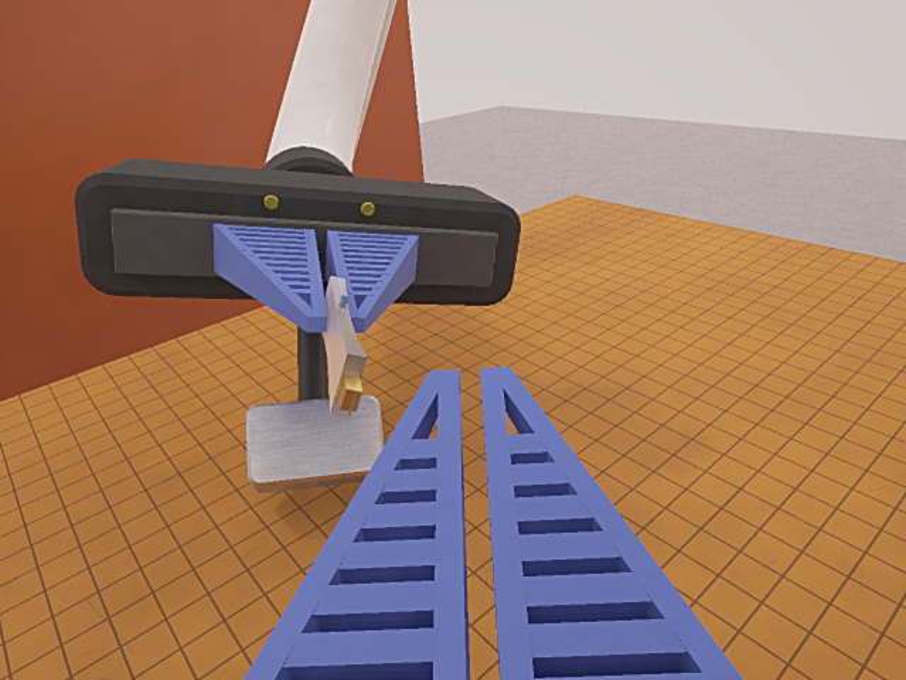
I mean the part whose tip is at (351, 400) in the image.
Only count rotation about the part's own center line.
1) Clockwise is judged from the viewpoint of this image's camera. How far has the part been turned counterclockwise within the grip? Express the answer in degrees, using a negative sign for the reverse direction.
-12
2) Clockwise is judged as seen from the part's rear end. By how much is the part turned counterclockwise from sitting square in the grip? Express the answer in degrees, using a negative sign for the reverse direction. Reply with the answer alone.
12
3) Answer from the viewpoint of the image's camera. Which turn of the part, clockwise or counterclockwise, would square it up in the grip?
counterclockwise
